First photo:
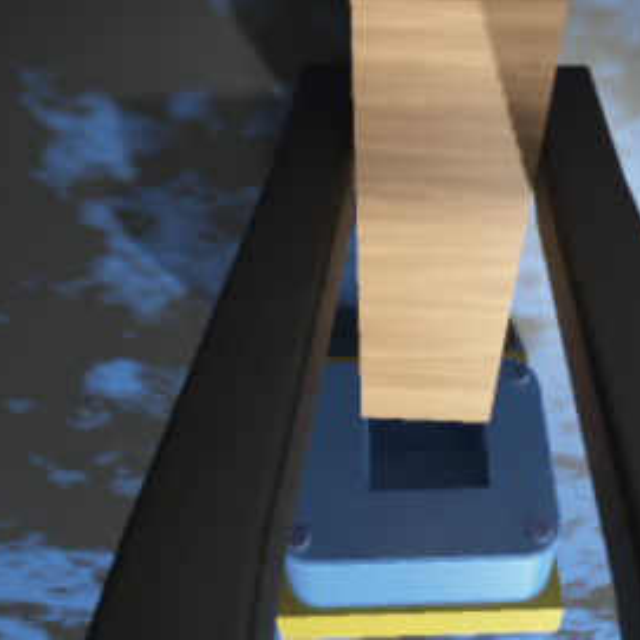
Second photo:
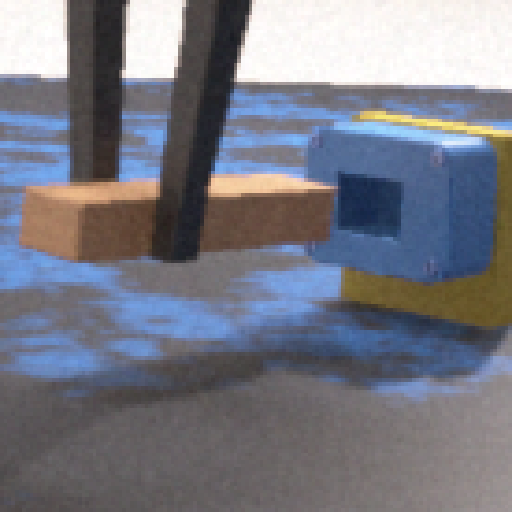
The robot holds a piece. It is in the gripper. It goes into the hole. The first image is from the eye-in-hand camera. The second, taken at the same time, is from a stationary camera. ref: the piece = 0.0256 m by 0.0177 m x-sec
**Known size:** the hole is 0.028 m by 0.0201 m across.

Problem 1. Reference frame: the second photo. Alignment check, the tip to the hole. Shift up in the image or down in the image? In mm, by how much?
down, 2 mm
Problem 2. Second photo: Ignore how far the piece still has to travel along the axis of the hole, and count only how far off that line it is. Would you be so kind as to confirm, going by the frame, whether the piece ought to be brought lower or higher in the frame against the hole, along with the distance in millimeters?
Lower, 2 mm
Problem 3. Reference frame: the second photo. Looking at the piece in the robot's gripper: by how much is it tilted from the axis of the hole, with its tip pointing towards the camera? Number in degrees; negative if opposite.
+1
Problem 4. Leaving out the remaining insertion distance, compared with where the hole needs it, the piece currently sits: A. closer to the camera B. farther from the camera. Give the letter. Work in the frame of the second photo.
A
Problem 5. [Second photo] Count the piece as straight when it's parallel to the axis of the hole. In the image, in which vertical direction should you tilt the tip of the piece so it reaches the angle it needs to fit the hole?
Up
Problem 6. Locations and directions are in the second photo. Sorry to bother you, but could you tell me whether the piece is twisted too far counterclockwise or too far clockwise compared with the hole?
Clockwise
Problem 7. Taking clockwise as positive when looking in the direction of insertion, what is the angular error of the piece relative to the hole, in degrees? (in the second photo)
3°
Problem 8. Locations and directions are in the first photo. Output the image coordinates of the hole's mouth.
(426, 444)
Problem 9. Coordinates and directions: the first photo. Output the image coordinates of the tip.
(425, 380)
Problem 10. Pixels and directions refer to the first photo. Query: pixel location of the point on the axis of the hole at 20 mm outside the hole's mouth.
(426, 403)
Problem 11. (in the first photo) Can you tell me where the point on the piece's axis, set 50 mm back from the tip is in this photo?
(436, 237)
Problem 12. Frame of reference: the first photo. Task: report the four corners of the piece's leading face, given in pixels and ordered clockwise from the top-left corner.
(371, 344), (480, 348), (483, 419), (366, 414)
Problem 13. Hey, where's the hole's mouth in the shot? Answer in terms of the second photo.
(367, 206)
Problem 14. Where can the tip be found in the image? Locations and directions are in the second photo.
(305, 207)
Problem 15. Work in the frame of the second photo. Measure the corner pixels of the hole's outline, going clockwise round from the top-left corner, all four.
(337, 172), (401, 182), (398, 241), (334, 229)
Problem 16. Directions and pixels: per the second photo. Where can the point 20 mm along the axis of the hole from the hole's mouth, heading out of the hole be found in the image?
(330, 211)
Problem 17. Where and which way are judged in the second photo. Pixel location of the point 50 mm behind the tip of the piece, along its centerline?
(197, 214)
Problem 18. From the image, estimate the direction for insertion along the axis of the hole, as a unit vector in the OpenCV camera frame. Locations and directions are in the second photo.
[0.58, -0.02, 0.82]
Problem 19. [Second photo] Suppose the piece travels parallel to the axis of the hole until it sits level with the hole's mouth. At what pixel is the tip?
(369, 199)
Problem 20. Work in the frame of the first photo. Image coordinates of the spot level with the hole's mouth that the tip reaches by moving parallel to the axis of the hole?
(424, 454)
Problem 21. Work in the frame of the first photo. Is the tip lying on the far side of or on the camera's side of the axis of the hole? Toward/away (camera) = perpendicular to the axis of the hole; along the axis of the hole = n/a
camera's side
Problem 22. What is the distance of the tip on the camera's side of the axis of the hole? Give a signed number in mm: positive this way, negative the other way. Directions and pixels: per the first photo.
+2
